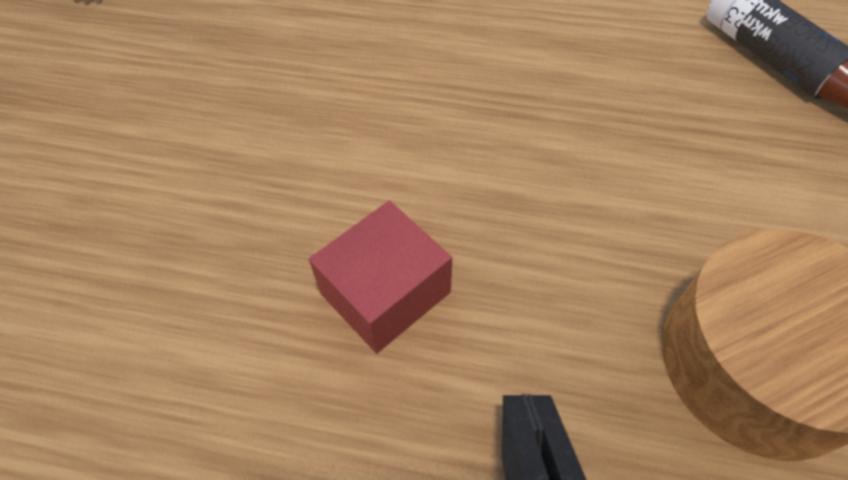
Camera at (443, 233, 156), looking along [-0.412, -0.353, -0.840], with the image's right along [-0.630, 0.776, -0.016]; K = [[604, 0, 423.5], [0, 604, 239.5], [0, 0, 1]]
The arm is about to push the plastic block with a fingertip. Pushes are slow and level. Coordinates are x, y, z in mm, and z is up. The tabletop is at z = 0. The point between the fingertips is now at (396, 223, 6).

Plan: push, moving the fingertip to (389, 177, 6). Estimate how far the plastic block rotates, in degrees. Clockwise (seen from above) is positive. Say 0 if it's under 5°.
0

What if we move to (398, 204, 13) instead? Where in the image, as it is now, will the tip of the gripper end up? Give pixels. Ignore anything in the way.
(456, 374)

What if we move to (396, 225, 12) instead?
(535, 423)

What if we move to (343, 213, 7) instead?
(598, 258)

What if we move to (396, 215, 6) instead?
(497, 404)

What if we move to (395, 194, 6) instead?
(434, 352)

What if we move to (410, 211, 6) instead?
(448, 439)
